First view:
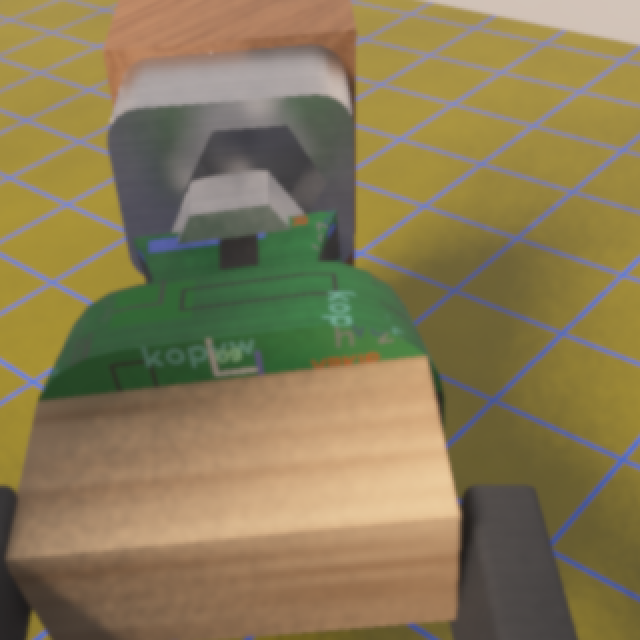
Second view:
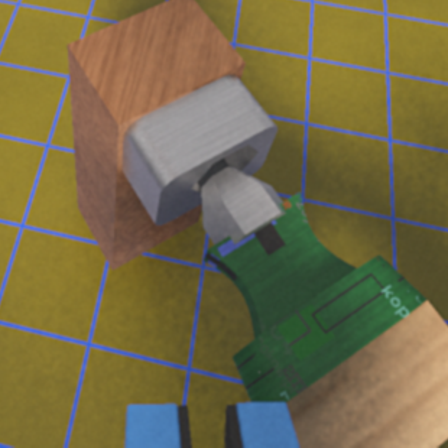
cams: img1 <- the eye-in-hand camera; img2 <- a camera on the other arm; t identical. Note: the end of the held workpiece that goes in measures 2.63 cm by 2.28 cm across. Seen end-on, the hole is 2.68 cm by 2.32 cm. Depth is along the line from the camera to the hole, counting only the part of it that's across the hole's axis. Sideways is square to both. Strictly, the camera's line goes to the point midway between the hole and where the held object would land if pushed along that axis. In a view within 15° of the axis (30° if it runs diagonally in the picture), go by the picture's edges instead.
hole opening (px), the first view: (254, 187)
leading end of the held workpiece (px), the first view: (239, 199)
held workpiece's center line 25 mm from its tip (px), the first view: (239, 280)
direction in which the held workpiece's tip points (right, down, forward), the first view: [0.00, -0.74, 0.67]
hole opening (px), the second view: (225, 170)
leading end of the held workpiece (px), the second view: (218, 177)
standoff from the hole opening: 0.5 mm
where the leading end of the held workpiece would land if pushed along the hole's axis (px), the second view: (217, 176)
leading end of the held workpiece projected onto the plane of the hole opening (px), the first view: (239, 198)

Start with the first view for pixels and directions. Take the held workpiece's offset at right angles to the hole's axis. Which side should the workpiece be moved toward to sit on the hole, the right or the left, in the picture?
right

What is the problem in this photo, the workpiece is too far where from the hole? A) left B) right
A

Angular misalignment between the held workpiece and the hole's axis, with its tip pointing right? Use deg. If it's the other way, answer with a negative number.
-1

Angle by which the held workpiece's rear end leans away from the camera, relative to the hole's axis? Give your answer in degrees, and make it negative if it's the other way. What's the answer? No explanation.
3

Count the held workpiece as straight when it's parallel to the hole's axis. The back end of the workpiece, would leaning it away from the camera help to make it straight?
No

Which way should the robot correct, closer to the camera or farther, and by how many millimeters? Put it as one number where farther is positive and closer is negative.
-2.2 mm

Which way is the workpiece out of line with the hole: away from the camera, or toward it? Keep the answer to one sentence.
It is out of line away from the camera.

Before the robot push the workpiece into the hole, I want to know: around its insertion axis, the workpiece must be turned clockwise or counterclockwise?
Clockwise

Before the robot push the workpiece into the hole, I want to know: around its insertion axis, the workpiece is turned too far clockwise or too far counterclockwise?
Too far counterclockwise
